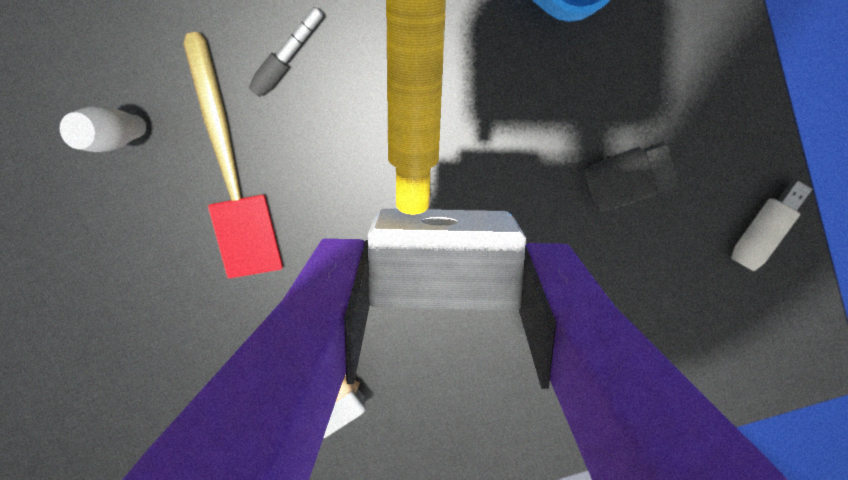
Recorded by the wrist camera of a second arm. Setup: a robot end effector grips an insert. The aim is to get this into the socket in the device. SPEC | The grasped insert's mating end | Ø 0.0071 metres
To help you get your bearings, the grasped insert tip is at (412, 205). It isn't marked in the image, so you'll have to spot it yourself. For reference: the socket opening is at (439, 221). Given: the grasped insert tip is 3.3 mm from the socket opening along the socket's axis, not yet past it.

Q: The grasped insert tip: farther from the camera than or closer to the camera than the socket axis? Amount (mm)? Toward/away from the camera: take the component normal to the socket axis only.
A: 0 mm
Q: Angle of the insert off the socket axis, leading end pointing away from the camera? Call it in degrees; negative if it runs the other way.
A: 21
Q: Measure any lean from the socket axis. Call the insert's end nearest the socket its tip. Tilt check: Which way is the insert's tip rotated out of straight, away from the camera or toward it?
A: The tip is rotated 21° away from the camera.
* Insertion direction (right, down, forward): [-0.02, 0.96, 0.27]
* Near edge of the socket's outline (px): (440, 225)
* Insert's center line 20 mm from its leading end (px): (414, 117)
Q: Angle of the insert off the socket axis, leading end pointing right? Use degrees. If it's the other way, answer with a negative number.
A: 0
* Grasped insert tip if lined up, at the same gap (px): (440, 205)
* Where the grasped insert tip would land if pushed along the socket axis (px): (412, 220)
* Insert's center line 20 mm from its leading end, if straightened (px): (414, 108)
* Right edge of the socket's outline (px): (457, 221)
